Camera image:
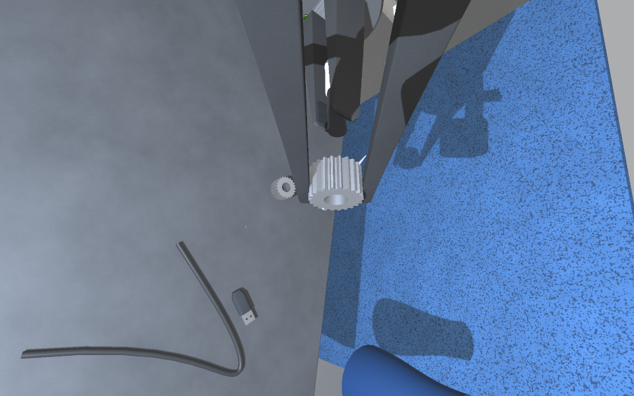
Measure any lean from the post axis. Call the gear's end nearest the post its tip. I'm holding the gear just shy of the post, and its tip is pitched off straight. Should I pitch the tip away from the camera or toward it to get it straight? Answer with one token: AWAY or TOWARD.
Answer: AWAY

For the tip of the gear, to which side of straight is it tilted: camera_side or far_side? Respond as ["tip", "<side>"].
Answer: ["tip", "camera_side"]

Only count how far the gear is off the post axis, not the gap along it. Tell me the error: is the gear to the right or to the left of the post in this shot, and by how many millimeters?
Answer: To the left, 2.0 millimeters

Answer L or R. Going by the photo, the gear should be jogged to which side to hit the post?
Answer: R

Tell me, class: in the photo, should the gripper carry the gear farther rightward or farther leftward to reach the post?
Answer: It should carry it farther rightward.
